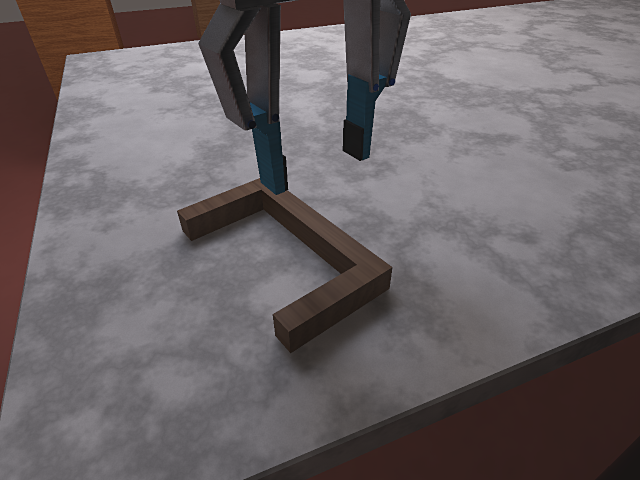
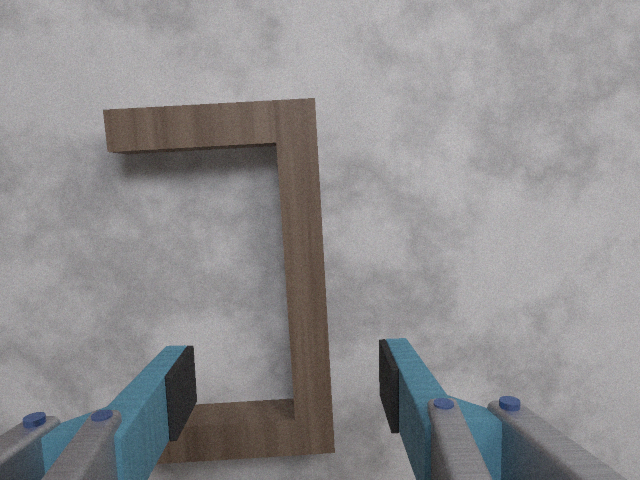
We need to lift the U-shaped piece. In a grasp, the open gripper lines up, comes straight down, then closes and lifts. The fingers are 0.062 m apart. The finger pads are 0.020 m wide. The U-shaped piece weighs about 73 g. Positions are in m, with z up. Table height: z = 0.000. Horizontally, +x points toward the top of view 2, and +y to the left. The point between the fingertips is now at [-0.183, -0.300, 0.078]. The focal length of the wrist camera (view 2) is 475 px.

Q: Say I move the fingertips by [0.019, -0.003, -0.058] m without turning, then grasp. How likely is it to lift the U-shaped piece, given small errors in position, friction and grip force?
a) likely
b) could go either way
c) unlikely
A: b
